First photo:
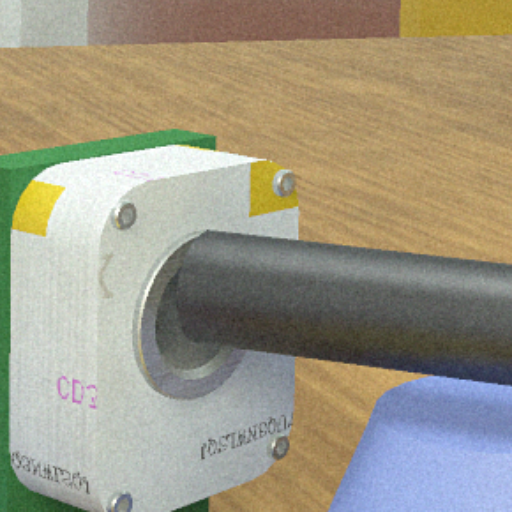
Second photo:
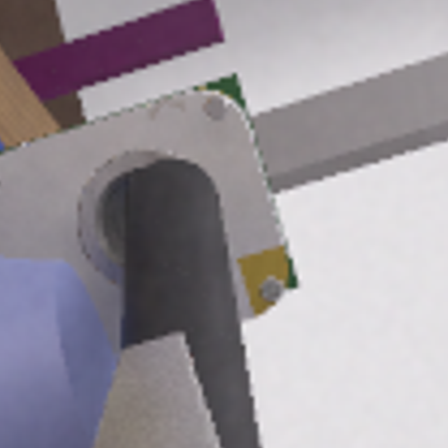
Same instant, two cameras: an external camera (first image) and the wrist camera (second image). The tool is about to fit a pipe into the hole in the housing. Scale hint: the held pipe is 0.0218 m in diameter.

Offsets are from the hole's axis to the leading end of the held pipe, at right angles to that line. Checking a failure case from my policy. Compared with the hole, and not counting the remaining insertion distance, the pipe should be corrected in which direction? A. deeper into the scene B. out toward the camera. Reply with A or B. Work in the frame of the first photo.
A
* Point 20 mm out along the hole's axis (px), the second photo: x=139, y=233
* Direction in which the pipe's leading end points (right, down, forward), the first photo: [-0.94, -0.06, 0.33]
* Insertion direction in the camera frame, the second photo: [0.10, -0.23, 0.97]
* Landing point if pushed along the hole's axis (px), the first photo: x=193, y=283
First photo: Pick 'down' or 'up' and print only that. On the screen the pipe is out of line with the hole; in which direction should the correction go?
down
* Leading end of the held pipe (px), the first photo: x=205, y=286
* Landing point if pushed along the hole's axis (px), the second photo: x=172, y=202
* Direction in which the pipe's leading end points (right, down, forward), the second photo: [0.00, -0.48, 0.88]
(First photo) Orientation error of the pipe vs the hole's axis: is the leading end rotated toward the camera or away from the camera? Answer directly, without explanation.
Toward
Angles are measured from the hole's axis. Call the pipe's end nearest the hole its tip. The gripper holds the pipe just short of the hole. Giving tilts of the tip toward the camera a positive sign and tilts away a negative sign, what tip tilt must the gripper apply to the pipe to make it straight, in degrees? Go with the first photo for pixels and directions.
-15°
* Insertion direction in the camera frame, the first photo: [-0.81, -0.10, 0.58]
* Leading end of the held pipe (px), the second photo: x=171, y=203
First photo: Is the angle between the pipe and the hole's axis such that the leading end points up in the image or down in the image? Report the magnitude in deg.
6° down
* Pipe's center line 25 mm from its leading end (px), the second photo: x=174, y=247
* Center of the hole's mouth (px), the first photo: x=202, y=316
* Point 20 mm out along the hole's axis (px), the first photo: x=277, y=335
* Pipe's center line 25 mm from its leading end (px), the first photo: x=322, y=301
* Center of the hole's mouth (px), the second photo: x=147, y=221
